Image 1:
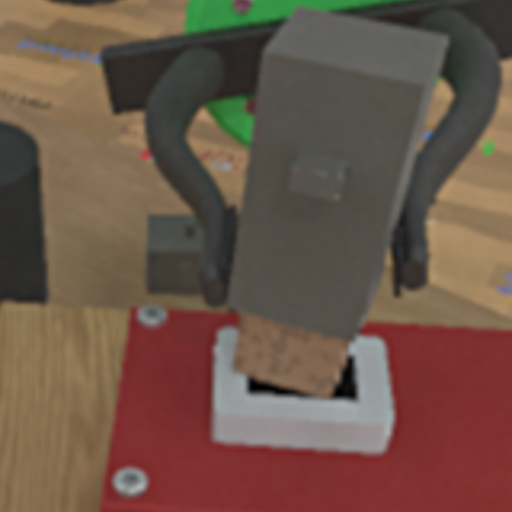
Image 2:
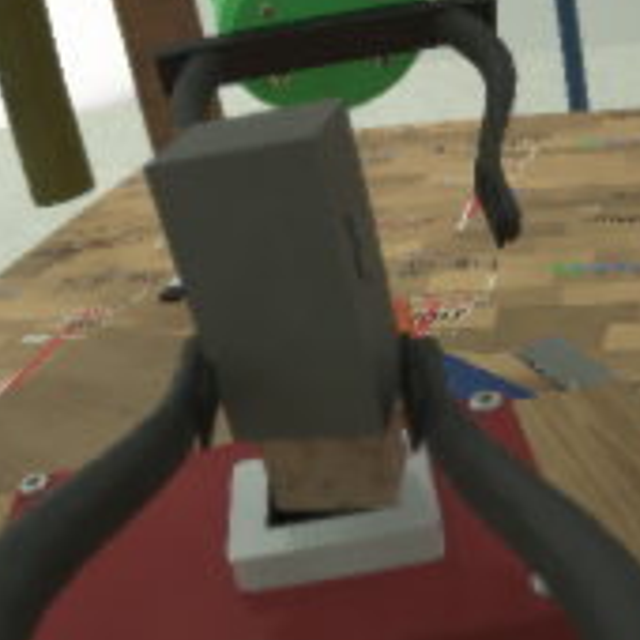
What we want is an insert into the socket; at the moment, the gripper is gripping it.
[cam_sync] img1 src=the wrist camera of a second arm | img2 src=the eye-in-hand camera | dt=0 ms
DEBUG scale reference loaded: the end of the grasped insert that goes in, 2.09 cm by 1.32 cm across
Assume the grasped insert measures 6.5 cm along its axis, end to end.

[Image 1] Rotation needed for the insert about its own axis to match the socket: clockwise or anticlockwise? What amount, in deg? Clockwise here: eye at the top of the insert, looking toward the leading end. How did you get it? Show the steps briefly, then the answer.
Across its leading end, its midline runs from (243, 354) to (335, 380)
Matched to the socket, that would run from (241, 363) to (336, 372)
So it's rolled about 17° clockwise
=> Anticlockwise, 17 degrees
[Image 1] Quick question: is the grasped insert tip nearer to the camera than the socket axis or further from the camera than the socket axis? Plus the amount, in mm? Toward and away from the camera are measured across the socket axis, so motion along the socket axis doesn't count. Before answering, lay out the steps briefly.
Image 1: leading end at (288, 367), socket at (302, 374)
Image 2: leading end at (344, 486), socket at (329, 491)
Let g be the gap along the axis, d the offset away from image 1's camera, and s the offset to the right in image 1
s ≈ -2.9 mm
In image 1 it looks 0.9 mm out along the axis: 0.78 g + 0.62 d + 0.01 s = 0.9
In image 2 it looks 0.3 mm out along the axis: 0.8 g - 0.59 d + 0.13 s = 0.3
Solving: g = 1.0 mm, d = 0.2 mm
=> Further, 0.2 mm
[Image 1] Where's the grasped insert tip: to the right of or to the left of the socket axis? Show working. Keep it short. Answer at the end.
Leading end at (288, 367), socket at (302, 374)
Gap along the axis ≈ 1.0 mm
Pushed straight in, it lands at (288, 371)
Its miss has a component of 14.1 px to the left
Scale that way ≈ 4.84 px/mm
Offset = 14.1 / 4.84 = 2.9 mm
=> Left
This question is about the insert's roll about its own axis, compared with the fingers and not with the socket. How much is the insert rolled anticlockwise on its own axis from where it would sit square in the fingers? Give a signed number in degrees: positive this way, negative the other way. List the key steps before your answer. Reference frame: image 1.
Across its leading end, its midline runs from (243, 354) to (335, 380)
Square in the fingers, that would run from (241, 361) to (336, 373)
So it's rolled about 14° clockwise
=> -14
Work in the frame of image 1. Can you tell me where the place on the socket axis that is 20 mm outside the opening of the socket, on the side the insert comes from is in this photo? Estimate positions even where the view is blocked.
(316, 292)
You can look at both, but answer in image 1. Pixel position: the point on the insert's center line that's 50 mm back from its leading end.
(338, 133)
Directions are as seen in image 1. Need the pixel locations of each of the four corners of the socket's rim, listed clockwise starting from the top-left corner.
(250, 350), (352, 356), (356, 399), (249, 392)
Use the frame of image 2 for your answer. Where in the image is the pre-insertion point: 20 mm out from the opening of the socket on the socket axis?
(307, 396)
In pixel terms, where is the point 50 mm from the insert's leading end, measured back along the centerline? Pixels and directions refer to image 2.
(272, 221)
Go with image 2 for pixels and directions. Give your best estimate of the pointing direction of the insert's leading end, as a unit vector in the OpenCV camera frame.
[0.26, 0.86, 0.44]
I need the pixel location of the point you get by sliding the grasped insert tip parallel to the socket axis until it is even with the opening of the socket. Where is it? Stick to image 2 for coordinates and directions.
(345, 490)
